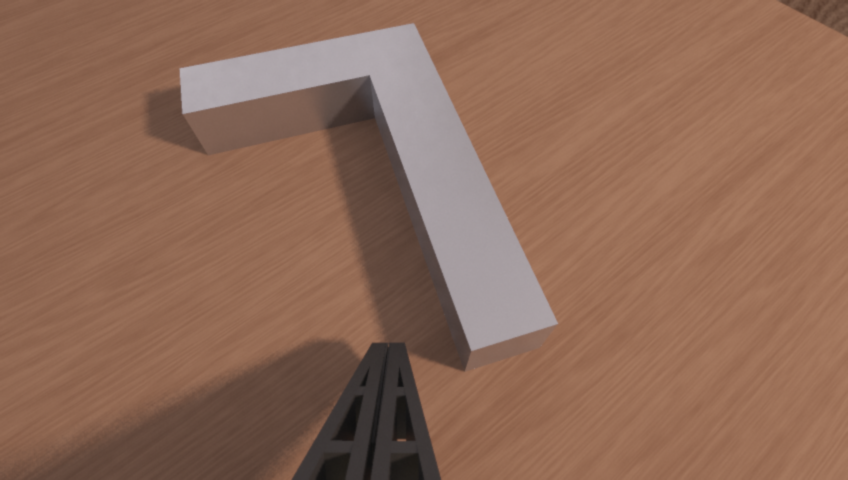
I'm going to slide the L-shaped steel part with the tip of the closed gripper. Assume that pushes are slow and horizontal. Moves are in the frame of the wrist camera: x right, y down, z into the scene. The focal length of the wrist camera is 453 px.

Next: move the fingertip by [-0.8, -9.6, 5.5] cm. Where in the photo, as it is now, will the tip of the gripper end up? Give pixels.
[379, 87]

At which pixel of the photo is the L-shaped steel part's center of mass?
[380, 143]

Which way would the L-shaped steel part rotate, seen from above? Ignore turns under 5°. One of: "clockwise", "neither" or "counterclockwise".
neither
